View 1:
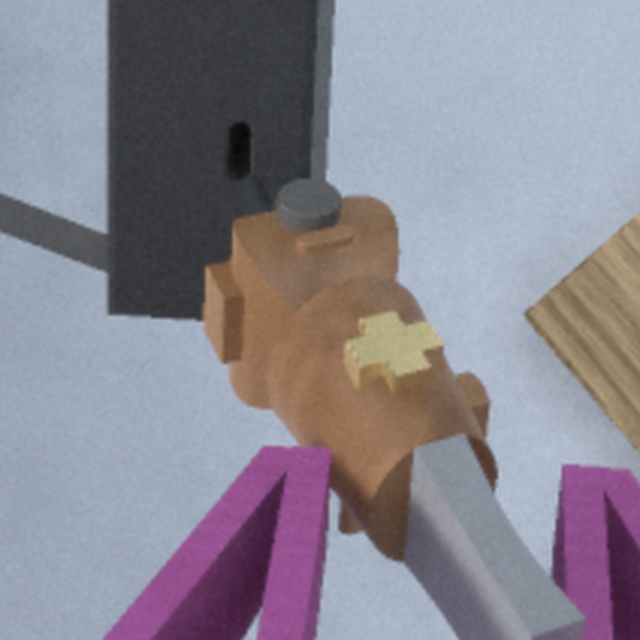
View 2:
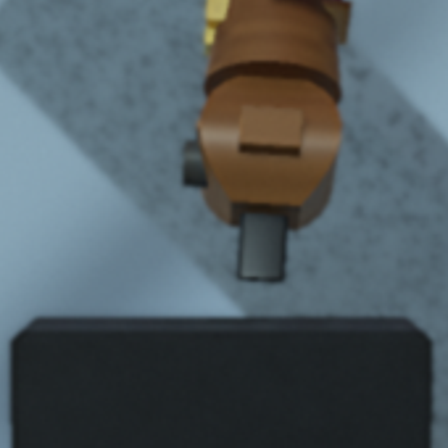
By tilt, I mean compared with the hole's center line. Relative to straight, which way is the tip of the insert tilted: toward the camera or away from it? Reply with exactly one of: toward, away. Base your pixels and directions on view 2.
toward

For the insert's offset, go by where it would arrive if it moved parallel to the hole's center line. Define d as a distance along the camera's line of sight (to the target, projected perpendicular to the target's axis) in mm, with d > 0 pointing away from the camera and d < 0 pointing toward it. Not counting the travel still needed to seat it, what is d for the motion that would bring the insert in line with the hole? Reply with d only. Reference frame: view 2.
-1.2

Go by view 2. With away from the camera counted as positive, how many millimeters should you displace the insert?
-1.2 mm

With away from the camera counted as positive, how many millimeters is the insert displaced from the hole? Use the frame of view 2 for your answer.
1.2 mm

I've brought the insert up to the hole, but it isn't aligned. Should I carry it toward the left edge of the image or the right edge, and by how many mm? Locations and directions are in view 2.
The left edge, 1.6 mm

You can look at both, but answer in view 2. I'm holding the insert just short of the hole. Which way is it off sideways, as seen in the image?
Right.

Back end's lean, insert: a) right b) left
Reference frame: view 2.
a
